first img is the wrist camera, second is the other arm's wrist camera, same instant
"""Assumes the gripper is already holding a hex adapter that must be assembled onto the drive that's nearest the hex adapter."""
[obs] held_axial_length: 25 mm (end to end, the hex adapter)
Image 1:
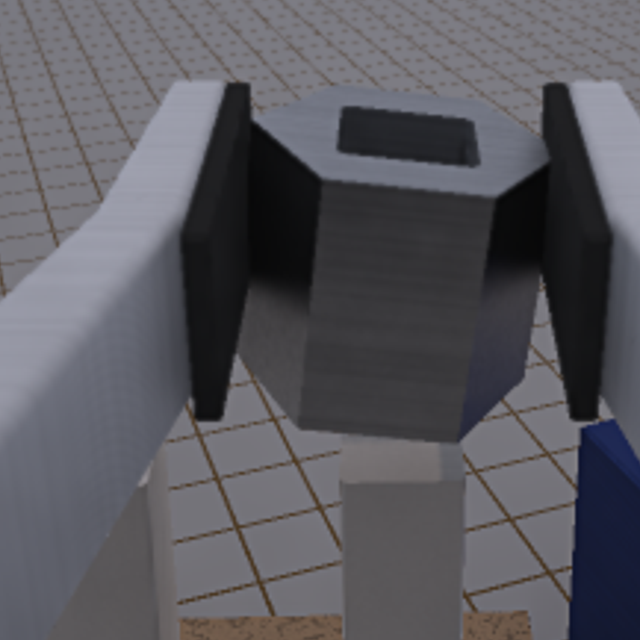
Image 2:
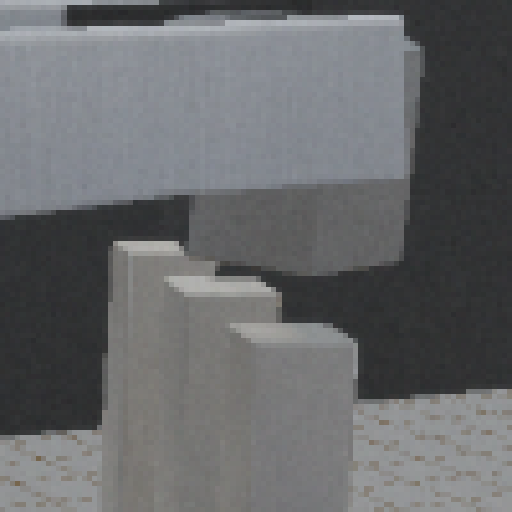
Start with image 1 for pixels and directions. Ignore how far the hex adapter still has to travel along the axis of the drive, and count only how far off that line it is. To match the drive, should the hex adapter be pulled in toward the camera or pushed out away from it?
Pushed out

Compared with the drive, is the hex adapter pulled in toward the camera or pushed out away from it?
Pulled in

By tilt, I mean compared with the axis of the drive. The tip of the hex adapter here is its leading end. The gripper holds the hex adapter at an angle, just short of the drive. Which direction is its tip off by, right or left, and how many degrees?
Left, 7 degrees

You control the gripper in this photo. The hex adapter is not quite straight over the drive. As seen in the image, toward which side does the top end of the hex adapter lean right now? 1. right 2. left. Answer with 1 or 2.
1

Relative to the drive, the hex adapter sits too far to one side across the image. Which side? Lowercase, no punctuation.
left

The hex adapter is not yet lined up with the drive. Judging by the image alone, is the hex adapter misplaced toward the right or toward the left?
Toward the left
